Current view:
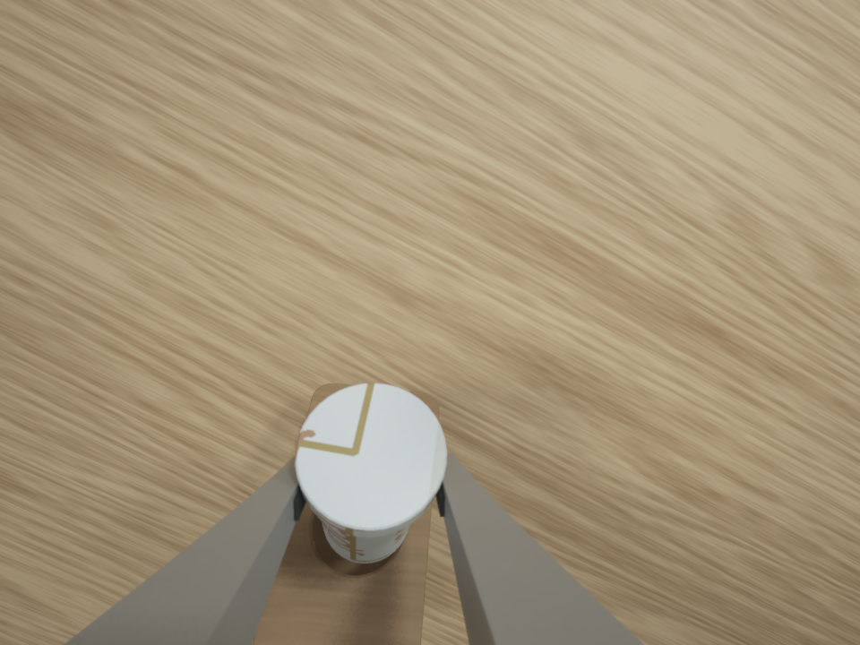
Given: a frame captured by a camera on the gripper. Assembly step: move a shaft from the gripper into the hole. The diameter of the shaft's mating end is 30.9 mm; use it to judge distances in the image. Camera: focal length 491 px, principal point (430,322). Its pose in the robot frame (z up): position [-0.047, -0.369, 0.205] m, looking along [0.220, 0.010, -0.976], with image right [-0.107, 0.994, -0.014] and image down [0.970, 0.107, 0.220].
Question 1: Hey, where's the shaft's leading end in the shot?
(366,515)
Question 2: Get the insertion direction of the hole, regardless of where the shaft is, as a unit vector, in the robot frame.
[0.73, 0.00, -0.68]
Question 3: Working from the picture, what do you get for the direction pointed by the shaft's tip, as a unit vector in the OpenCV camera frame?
[-0.13, 0.57, 0.81]
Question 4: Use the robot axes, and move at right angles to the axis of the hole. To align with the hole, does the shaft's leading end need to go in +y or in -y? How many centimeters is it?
-y, 0.4 cm
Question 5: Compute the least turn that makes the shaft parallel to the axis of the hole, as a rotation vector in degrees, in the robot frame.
[2, 1, 2]
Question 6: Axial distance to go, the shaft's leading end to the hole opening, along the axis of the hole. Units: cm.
Unclear from nearly end-on: about 0 to 1.9 cm. A side view would settle it.
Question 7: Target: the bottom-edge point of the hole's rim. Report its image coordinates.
(354,575)
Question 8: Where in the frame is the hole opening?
(358,524)
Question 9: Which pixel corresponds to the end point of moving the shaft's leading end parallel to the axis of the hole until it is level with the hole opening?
(368,522)
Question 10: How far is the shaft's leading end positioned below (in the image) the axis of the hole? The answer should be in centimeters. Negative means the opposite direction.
-0.1
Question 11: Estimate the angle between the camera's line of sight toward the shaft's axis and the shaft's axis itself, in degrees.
13°
